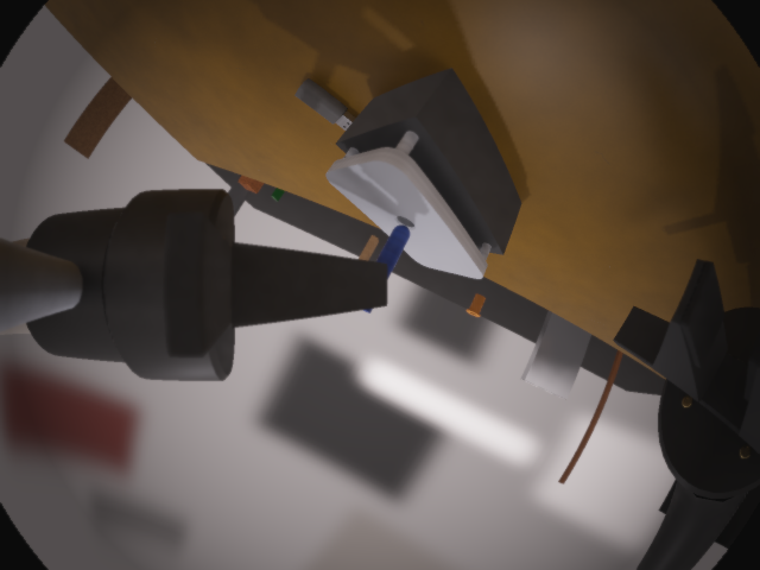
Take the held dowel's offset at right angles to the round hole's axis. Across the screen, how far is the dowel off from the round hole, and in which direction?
1 mm to the right
